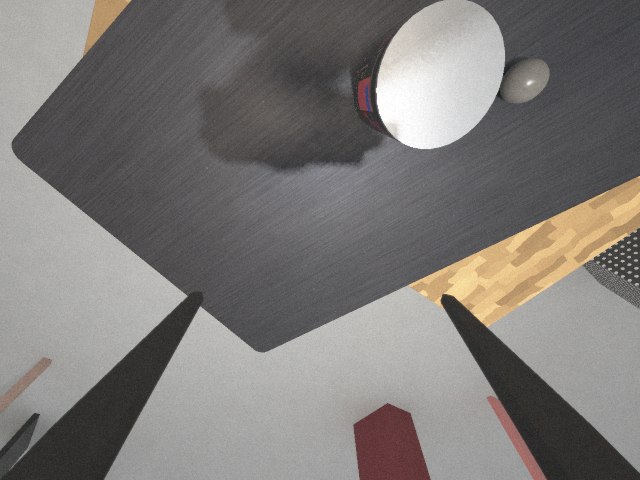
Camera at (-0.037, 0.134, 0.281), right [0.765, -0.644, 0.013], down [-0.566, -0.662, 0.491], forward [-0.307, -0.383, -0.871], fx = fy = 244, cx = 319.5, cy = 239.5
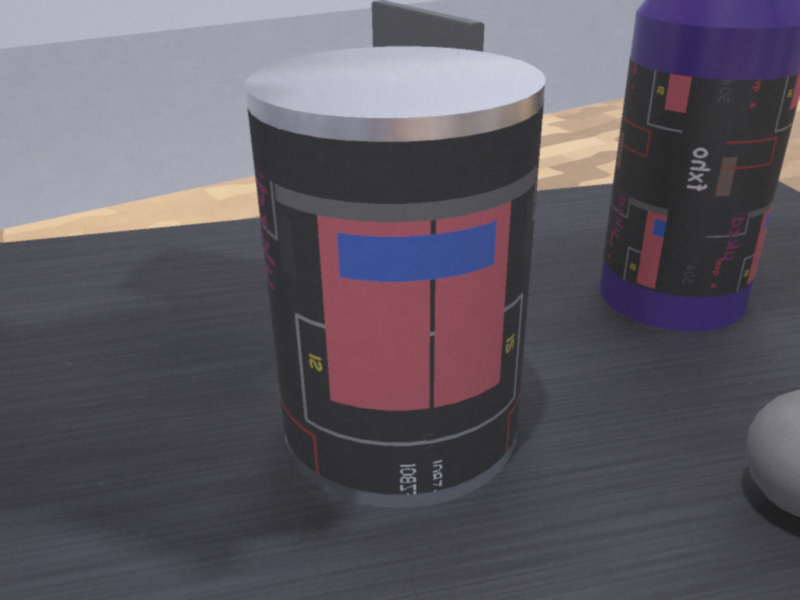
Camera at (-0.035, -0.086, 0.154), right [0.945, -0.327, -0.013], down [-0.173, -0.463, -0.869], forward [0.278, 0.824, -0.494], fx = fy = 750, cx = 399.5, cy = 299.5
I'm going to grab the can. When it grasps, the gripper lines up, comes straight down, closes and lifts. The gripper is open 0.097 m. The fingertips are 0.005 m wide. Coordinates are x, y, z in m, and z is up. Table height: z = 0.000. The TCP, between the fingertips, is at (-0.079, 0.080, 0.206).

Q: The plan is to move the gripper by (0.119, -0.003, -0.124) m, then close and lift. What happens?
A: A finger hits the can on the way in.
